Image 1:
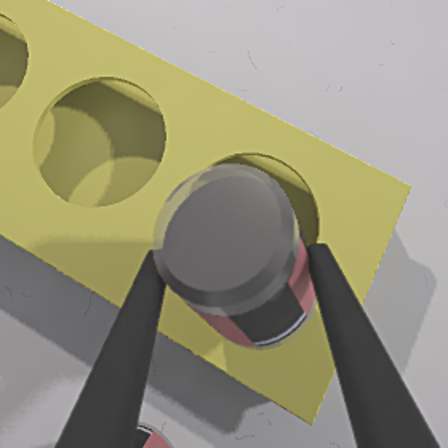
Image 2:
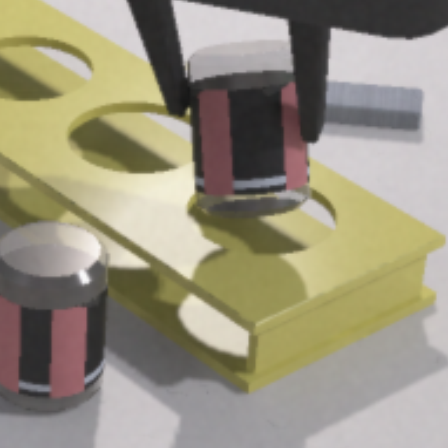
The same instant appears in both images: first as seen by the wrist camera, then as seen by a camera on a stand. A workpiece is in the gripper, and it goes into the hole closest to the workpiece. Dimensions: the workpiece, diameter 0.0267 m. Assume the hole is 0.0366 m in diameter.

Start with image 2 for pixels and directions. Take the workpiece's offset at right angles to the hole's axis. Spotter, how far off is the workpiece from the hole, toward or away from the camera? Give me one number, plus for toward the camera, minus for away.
+15.9 mm
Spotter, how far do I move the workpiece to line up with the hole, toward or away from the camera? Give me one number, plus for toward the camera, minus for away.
-15.9 mm
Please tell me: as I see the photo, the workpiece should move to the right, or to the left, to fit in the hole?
To the right
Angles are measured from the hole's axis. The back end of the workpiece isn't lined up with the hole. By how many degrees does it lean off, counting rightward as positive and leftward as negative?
-9°
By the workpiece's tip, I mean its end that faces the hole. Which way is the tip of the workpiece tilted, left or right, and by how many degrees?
Right, 9 degrees
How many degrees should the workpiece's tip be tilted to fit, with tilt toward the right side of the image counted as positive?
-9°
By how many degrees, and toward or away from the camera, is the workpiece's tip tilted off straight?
20 degrees, toward the camera.
